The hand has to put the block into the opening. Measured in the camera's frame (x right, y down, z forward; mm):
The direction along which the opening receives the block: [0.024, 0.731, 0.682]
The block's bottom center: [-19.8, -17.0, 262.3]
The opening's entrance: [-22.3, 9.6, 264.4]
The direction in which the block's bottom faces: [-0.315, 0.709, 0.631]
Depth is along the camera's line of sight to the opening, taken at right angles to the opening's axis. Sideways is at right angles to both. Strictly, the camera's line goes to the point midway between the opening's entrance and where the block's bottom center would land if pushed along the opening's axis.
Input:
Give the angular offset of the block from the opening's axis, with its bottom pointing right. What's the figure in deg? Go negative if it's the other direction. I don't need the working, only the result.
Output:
-20
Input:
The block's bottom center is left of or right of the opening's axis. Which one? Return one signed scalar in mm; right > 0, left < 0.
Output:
+5.1
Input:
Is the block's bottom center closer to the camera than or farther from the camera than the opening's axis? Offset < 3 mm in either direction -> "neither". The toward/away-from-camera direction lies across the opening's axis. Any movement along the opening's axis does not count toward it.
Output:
Farther
